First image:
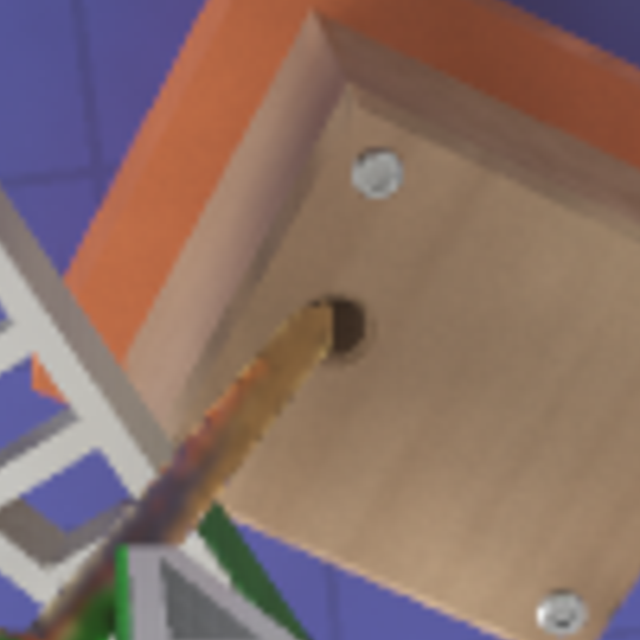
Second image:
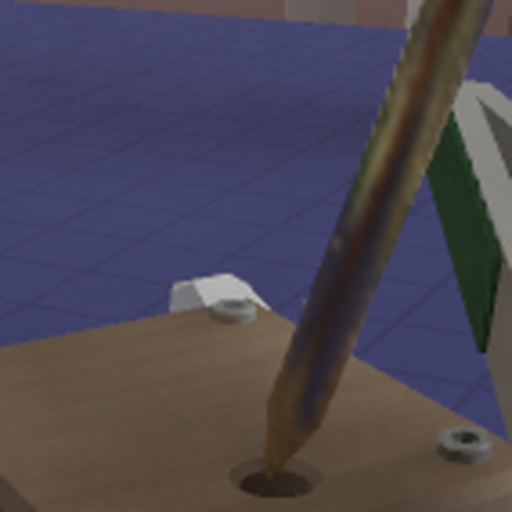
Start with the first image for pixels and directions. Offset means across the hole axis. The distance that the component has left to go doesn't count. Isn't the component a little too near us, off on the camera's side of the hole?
Yes

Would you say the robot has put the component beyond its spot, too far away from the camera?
No

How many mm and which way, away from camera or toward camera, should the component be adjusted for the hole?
2.6 mm away from the camera.

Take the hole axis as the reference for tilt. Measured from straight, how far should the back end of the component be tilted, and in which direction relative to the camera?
8.8°, away from the camera

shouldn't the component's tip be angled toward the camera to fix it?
yes

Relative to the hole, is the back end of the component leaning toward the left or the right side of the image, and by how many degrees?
Toward the left side, 19.3 degrees

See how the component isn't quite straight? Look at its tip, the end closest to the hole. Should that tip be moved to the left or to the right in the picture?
Left
